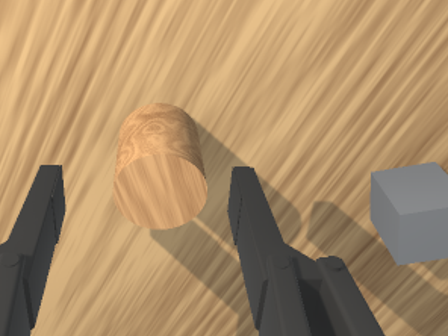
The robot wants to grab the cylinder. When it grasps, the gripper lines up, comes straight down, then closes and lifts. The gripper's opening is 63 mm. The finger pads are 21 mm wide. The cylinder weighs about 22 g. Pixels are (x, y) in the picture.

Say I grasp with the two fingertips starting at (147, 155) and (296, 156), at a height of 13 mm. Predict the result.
A finger hits the cylinder on the way in.
